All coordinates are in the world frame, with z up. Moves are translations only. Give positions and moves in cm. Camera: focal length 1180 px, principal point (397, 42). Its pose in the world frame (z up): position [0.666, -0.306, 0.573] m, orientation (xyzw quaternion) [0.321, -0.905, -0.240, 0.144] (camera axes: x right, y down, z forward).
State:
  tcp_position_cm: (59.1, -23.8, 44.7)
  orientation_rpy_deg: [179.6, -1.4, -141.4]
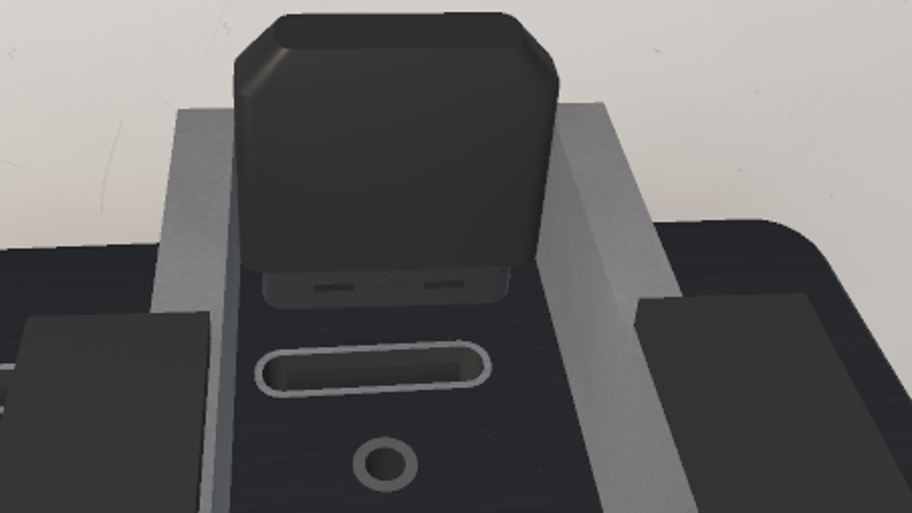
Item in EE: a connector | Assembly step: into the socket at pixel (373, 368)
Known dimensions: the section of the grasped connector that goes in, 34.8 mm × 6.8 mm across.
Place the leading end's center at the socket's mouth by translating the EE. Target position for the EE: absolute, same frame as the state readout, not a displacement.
(57.6, -21.8, 43.8)
